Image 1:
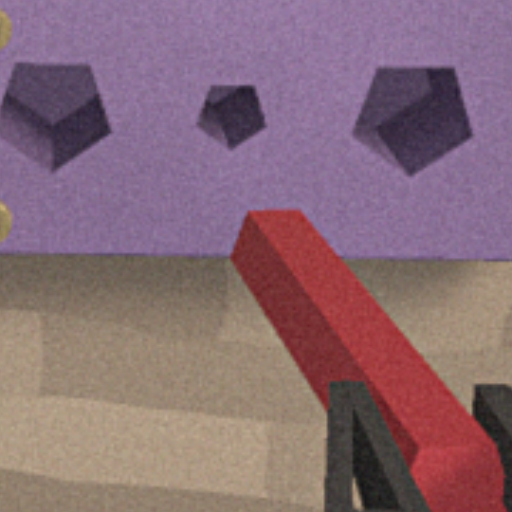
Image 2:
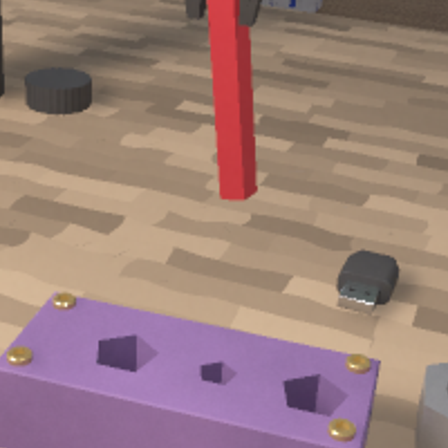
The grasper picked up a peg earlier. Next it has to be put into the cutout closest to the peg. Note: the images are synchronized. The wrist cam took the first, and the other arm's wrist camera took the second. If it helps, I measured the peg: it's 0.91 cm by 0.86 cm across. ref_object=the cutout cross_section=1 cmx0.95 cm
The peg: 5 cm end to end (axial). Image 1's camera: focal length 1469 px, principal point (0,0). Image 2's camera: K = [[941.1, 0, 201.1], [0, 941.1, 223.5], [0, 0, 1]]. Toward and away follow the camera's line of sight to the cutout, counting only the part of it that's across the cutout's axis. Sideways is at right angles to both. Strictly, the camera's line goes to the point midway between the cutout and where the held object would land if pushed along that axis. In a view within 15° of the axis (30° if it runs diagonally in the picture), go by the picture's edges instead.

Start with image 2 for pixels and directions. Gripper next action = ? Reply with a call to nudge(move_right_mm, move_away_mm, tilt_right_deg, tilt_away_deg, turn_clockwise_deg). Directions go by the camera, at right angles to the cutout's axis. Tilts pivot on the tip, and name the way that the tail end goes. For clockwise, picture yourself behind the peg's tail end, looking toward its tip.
nudge(-1.2, 1.2, 7, -2, 0)

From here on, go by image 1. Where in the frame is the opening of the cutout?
(231,115)

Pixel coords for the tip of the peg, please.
(272,244)

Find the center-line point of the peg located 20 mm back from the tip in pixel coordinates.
(329,323)

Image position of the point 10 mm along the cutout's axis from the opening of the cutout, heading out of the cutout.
(239,136)

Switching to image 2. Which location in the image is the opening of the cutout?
(217,373)

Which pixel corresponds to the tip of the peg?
(236,193)

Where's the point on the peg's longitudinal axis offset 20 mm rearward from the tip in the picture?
(231,110)

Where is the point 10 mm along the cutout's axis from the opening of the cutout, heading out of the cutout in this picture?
(219,340)

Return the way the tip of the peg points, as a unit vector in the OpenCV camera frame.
[0.07, 0.90, 0.43]

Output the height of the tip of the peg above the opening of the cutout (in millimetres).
52.0

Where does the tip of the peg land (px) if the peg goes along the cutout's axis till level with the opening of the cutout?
(221,376)

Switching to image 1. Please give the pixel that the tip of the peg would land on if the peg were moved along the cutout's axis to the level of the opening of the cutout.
(221,108)
